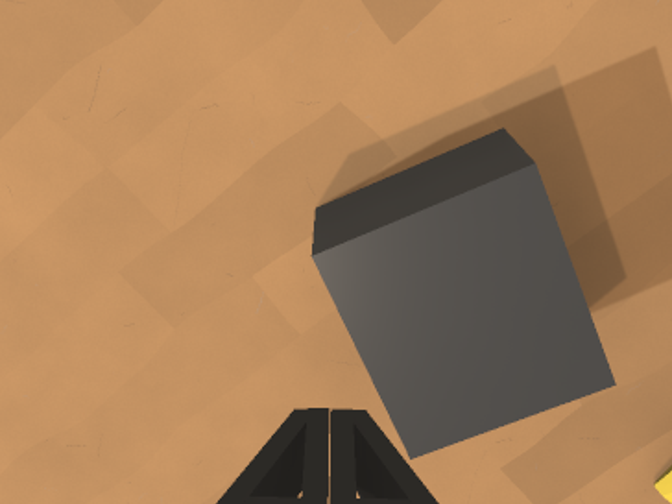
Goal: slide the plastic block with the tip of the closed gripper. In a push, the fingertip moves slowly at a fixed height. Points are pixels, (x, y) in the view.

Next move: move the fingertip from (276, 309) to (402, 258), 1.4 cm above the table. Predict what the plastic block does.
It slides, and turns clockwise by about 25° (seen from above).
